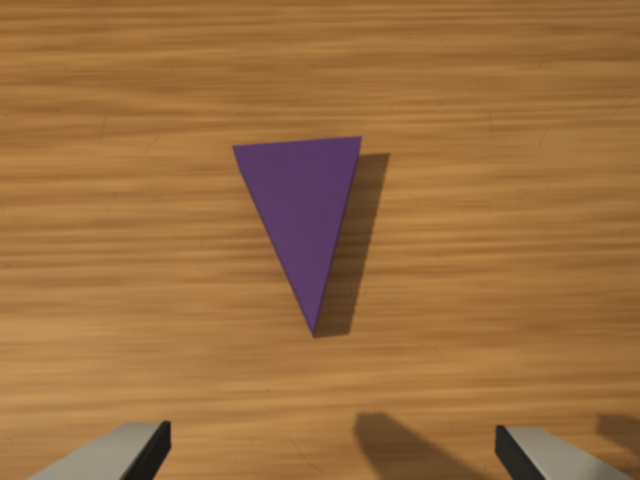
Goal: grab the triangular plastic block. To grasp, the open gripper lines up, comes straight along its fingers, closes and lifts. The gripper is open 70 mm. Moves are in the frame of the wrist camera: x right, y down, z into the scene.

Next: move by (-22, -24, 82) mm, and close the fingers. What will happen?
It's held firmly, and lifts cleanly.
